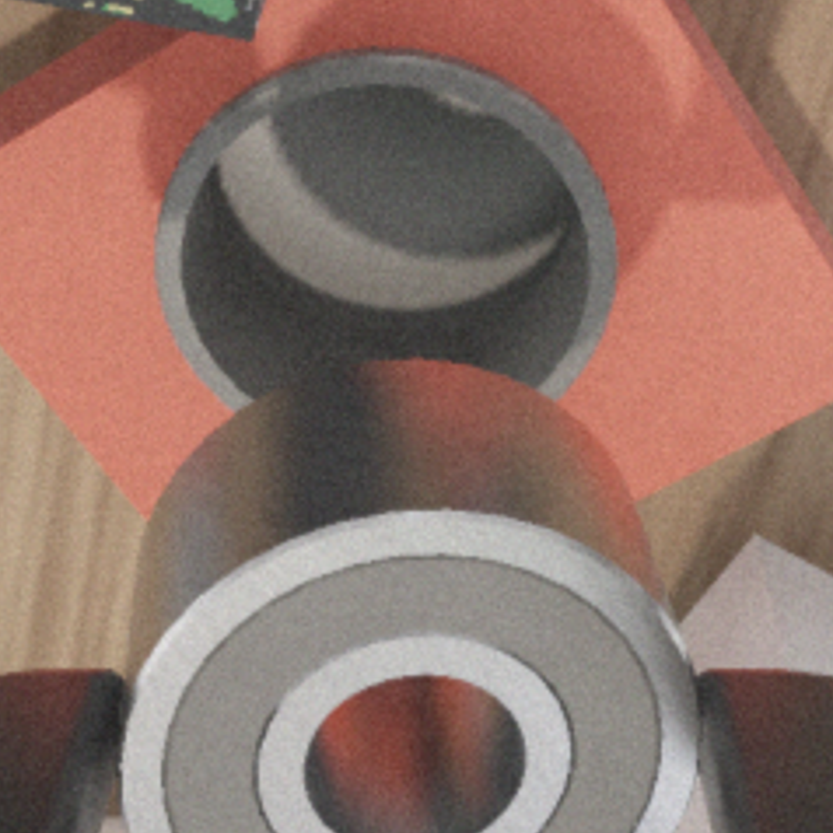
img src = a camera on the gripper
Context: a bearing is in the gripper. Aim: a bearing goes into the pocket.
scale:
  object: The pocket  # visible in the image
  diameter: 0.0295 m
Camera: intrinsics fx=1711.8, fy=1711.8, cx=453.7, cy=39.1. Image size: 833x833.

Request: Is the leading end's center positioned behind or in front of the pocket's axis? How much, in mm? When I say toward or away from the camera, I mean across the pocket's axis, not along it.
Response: Behind, 3.4 mm

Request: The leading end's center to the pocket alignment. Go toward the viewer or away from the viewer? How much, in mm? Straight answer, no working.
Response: Toward, 3.4 mm

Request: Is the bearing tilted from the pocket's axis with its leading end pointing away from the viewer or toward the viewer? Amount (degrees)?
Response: Away, 3°

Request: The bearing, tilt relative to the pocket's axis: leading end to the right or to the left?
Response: Left

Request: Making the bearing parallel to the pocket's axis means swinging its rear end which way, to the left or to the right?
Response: Left
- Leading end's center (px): (393,584)
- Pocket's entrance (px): (385,273)
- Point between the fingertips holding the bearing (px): (409,705)
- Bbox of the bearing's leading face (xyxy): [134, 359, 642, 789]
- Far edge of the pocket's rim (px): (372,445)
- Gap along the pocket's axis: 29.6 mm
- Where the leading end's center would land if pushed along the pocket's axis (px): (410,316)
